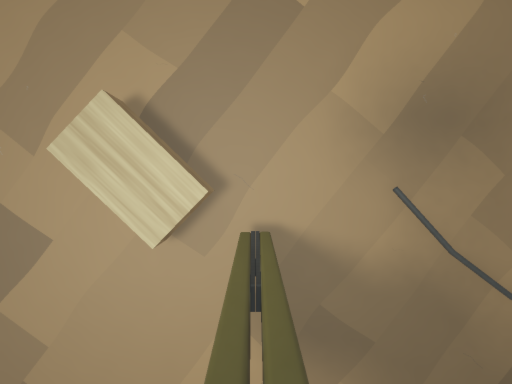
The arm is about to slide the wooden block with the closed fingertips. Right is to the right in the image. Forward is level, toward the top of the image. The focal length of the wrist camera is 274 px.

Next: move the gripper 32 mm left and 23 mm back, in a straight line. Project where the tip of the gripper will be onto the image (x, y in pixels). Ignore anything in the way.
(200, 282)

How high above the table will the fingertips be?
9 mm

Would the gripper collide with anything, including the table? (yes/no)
no

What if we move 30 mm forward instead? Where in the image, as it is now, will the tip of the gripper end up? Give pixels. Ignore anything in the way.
(255, 190)

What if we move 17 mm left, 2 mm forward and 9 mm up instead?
(224, 242)
